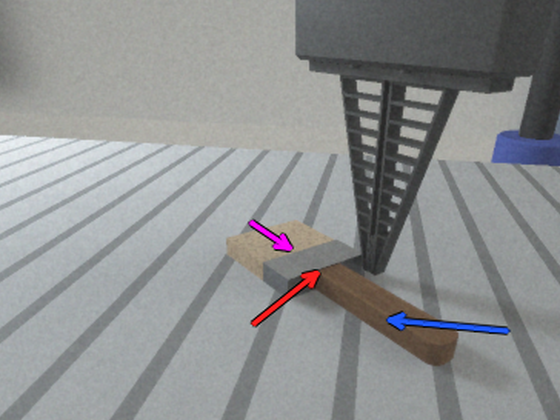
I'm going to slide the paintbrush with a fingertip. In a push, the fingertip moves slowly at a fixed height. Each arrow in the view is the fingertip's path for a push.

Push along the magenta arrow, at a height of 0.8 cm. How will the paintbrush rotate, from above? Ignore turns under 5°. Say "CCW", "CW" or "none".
none
